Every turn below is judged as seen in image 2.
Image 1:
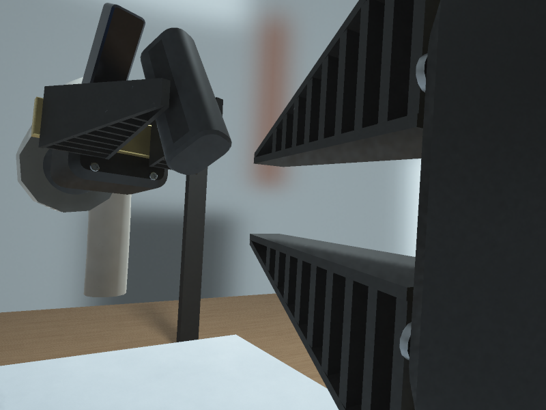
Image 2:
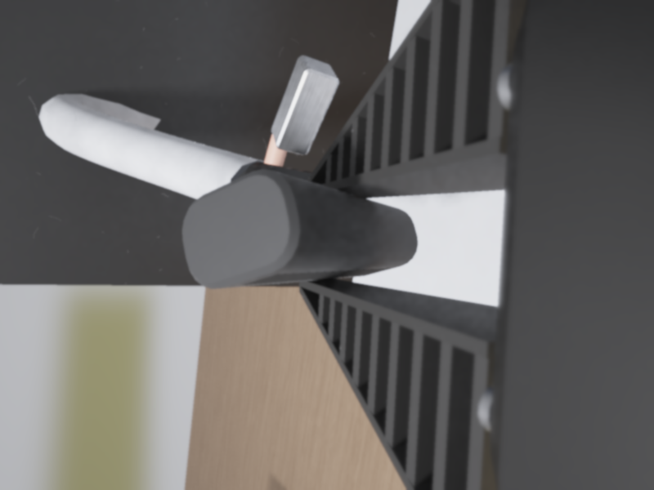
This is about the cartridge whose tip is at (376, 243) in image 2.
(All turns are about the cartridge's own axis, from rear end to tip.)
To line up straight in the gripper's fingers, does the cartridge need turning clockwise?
yes
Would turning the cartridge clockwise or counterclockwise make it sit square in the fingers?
clockwise
